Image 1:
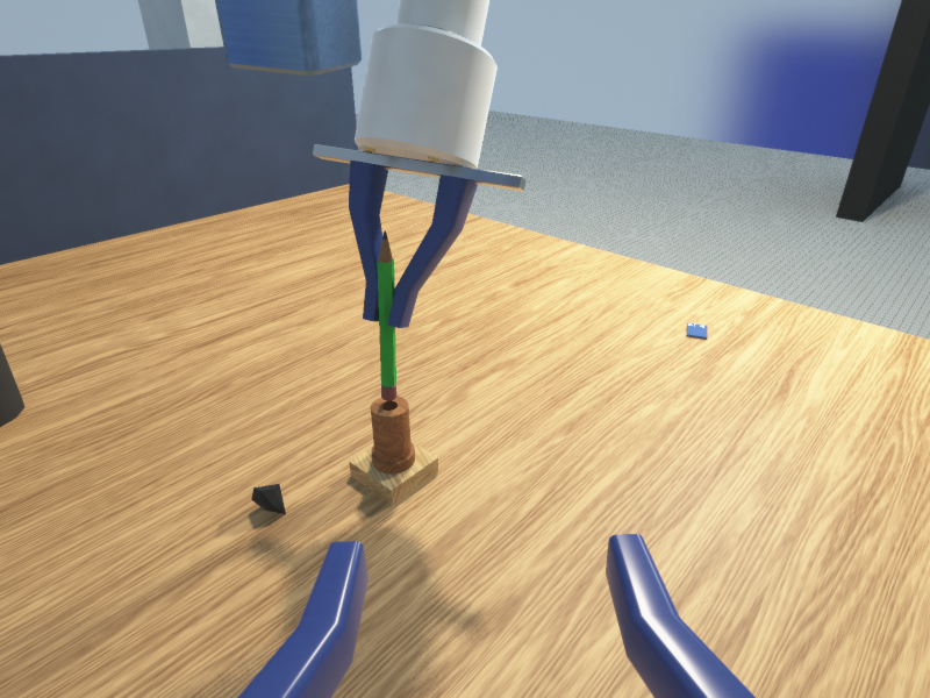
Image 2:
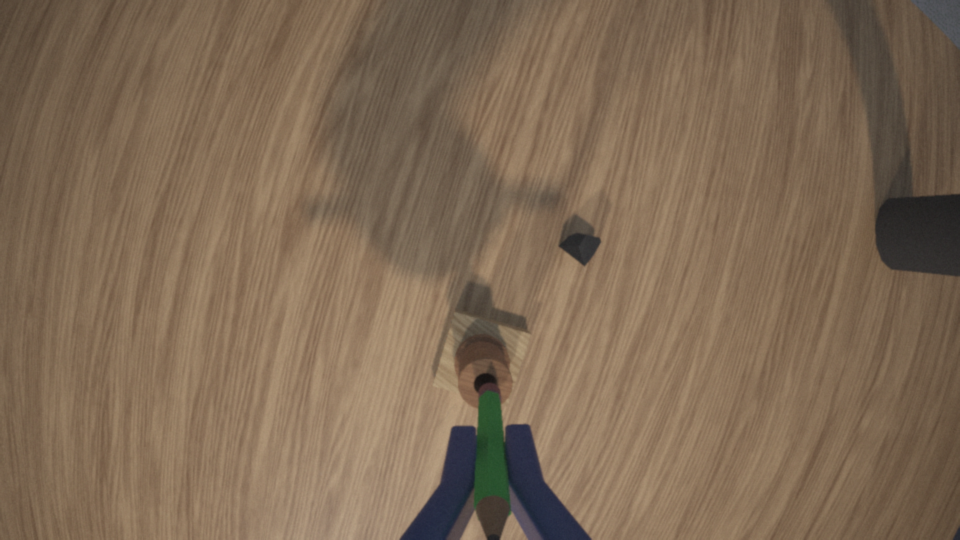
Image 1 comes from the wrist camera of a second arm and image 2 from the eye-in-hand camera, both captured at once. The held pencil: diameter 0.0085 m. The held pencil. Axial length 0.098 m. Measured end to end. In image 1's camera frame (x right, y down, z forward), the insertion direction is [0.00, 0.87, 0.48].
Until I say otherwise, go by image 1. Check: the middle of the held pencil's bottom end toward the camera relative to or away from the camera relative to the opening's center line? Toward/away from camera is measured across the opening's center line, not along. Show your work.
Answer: Image 1: leading end at (389, 397), opening at (389, 405)
Image 2: leading end at (489, 392), opening at (485, 384)
Let g be the gap along the axis, d the offset away from image 1's camera, and s the offset to the right in image 1
s ≈ 0.1 mm
In image 1 it looks 4.4 mm out along the axis: 0.82 g + 0.57 d = 4.4
In image 2 it looks 3.5 mm out along the axis: 0.29 g + 0.87 d + 0.4 s = 3.5
Solving: g = 3.4 mm, d = 2.8 mm
=> away
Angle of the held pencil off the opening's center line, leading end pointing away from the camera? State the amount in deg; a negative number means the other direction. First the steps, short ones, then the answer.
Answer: If it were straight, the held pencil would be seen about 56° from end-on
It's seen about 55° from end-on
Its back end leans 56 - 55 = 1° toward the camera, so its leading end points away from the camera
=> 1
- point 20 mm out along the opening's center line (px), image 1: (387, 375)
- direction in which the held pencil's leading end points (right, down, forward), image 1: [-0.05, 0.87, 0.50]
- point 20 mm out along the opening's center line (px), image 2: (488, 400)
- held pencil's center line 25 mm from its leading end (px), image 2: (490, 416)
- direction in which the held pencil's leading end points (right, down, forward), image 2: [0.01, -0.07, 1.00]
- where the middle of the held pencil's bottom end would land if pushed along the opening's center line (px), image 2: (489, 390)
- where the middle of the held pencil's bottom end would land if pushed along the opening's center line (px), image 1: (389, 402)
